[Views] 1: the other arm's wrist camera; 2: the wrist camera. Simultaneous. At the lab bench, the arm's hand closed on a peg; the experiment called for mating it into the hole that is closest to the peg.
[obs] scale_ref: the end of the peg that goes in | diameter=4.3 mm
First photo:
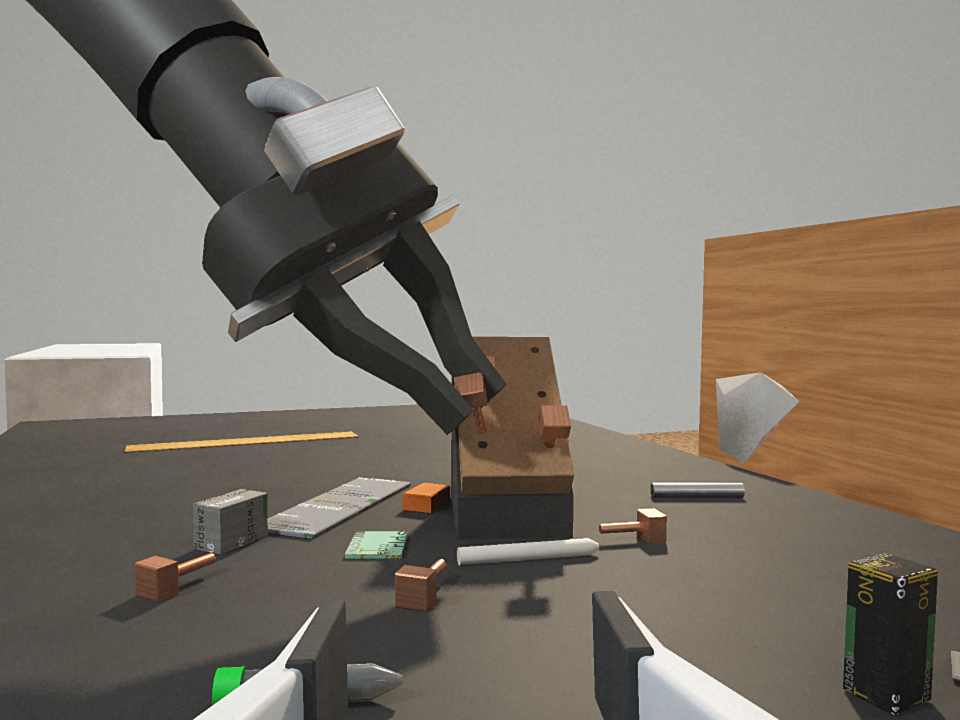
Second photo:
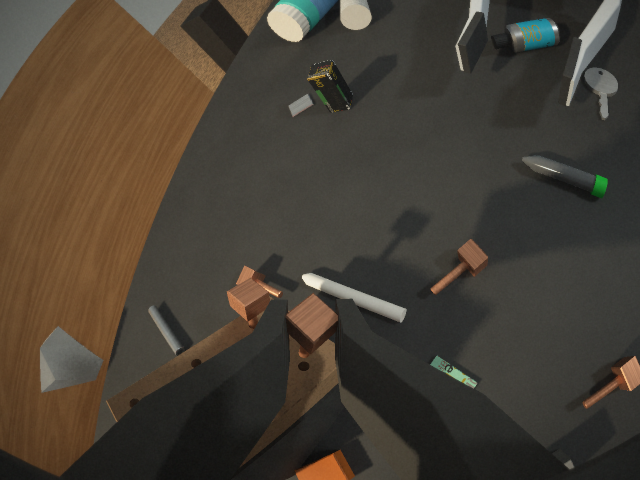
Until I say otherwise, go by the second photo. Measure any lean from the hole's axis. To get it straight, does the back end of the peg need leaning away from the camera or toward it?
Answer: Away from the camera

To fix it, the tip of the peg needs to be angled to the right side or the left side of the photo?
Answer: It needs to be angled to the right side.
